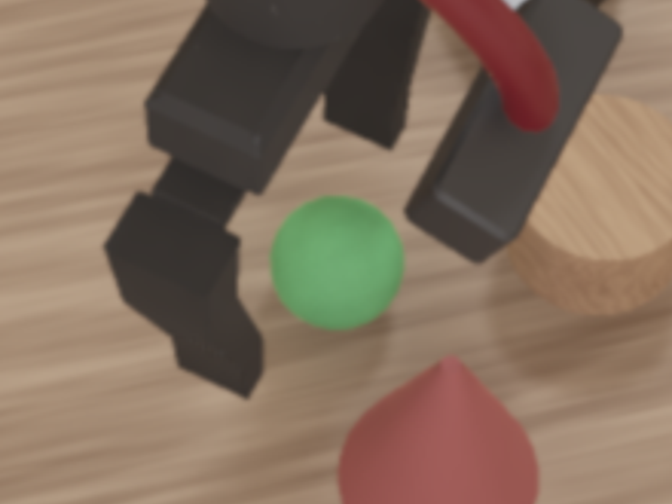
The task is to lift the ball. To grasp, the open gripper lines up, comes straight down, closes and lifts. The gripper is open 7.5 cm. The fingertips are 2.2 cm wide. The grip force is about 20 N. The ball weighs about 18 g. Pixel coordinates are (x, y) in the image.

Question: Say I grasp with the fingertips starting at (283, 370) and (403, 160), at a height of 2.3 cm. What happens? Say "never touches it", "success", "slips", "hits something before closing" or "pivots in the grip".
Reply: success
